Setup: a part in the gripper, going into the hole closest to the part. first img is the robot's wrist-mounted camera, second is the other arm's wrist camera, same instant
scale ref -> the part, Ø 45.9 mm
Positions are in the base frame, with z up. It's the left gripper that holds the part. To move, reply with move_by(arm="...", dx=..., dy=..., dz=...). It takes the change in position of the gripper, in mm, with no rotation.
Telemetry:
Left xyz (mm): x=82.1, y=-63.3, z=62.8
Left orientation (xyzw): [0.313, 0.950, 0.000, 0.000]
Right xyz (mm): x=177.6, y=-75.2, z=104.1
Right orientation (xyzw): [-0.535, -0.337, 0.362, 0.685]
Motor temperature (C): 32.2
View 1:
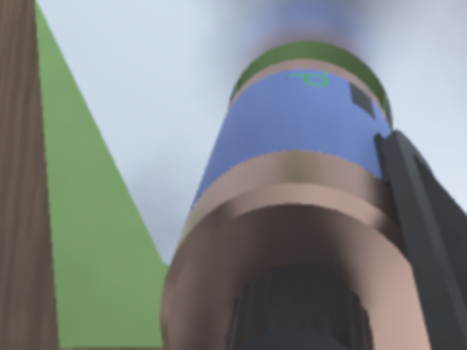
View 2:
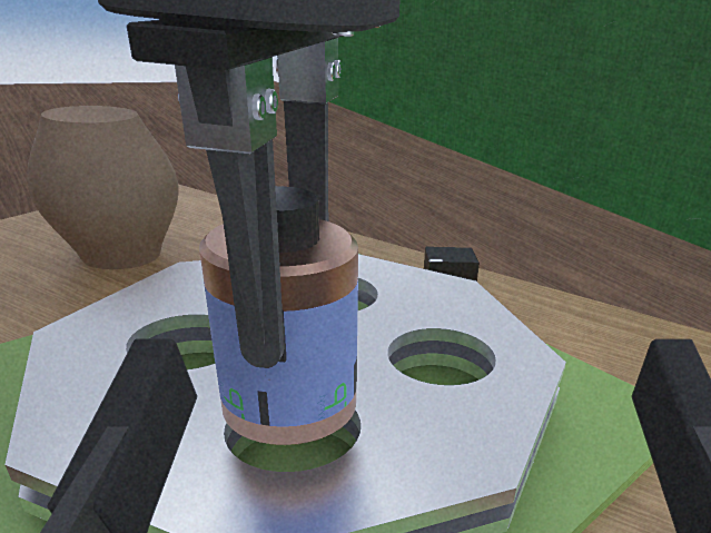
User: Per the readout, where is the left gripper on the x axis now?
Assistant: 82.1 mm
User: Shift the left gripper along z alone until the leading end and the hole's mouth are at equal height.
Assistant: move_by(arm="left", dx=0.0, dy=0.0, dz=-9.2)
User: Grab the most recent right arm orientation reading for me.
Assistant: [-0.535, -0.337, 0.362, 0.685]
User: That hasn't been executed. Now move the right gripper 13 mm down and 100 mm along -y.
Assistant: move_by(arm="right", dx=0.0, dy=-100.0, dz=-13.0)
